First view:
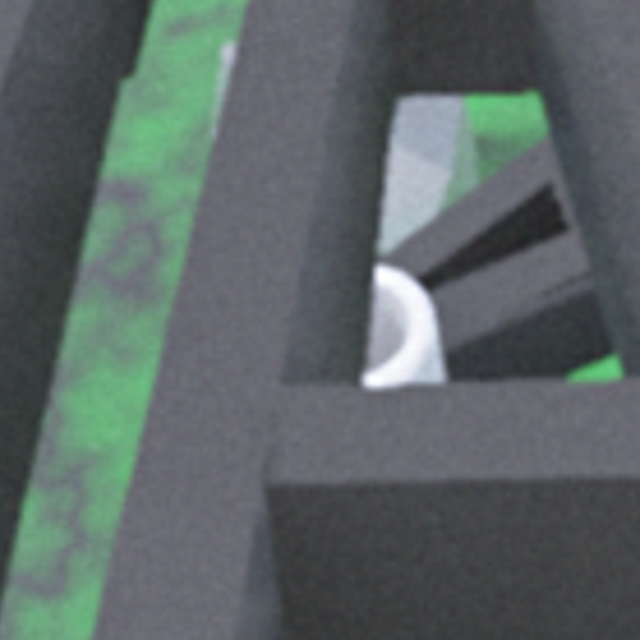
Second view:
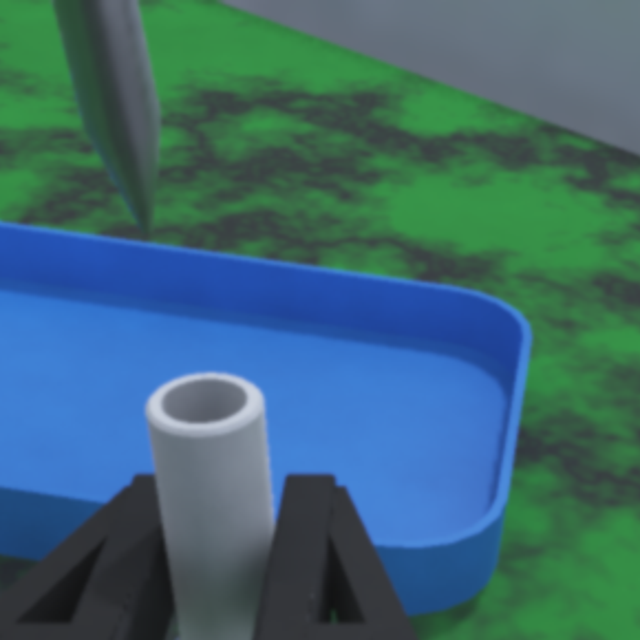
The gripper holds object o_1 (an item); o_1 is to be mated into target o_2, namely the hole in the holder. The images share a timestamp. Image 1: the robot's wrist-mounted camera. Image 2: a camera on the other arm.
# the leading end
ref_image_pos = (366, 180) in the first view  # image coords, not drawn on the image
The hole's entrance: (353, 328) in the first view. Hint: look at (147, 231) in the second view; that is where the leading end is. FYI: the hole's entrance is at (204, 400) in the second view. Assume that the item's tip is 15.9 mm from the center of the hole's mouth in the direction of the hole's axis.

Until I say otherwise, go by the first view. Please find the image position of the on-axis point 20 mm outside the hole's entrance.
(307, 118)
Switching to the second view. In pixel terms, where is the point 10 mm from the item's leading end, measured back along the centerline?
(116, 95)
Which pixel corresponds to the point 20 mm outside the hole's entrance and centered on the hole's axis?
(175, 165)
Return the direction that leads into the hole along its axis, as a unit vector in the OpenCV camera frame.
[0.00, 0.79, 0.62]
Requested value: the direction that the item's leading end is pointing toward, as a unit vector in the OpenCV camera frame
[0.08, 0.78, 0.62]
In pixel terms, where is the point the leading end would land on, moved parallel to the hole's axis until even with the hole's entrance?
(173, 415)
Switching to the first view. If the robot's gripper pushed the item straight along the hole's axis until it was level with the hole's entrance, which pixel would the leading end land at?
(399, 344)
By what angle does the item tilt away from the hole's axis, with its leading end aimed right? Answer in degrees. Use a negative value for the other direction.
-1
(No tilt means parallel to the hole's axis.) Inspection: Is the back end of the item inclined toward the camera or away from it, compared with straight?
The back end is inclined 5° toward the camera.
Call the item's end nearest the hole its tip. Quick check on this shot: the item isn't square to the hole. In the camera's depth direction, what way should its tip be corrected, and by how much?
Toward the camera, 5°
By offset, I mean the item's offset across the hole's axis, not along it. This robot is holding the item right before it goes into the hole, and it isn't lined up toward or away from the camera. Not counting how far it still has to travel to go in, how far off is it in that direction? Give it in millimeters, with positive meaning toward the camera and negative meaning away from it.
+1.9 mm
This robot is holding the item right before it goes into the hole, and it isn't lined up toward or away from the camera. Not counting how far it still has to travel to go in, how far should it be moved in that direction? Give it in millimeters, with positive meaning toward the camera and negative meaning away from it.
-1.9 mm
